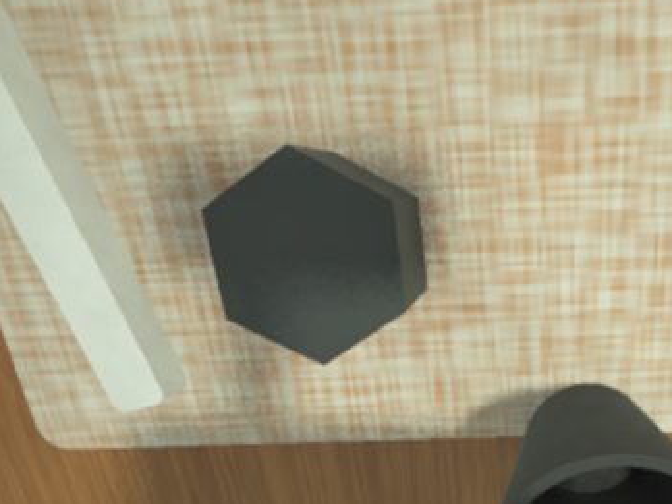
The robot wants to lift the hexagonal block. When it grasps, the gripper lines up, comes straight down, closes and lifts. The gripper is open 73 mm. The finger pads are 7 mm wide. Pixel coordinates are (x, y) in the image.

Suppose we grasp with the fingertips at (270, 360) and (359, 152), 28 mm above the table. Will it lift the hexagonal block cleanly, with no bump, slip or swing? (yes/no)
yes
